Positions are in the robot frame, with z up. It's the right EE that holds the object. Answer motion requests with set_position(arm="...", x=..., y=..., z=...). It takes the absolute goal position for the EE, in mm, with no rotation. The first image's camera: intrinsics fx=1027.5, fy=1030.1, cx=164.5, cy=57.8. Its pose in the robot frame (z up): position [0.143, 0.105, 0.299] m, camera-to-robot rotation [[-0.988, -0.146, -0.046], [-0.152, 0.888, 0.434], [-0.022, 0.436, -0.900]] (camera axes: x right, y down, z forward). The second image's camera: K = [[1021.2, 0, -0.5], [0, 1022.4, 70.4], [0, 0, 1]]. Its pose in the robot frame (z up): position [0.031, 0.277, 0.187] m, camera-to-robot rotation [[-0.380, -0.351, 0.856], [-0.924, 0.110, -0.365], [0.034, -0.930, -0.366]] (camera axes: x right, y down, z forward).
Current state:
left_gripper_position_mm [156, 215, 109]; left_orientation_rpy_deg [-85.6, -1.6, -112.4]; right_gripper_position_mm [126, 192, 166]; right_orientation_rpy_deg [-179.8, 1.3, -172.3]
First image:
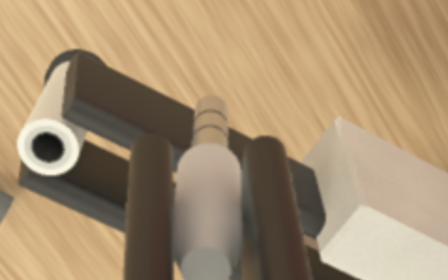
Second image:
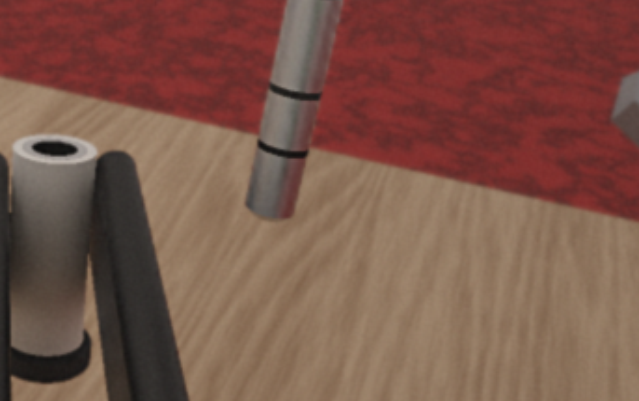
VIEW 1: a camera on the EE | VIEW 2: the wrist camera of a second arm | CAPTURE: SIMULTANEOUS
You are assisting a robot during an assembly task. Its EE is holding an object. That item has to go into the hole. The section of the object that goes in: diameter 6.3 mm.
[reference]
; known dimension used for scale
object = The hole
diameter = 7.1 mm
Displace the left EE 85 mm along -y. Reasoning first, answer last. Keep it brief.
Now at [156, 215, 109]
Move by [0, -85, 0]
x: 156 + 0 = 156
y: 215 - 85 = 130
z: 109 + 0 = 109
=> set_position(arm="left", x=156, y=130, z=109)
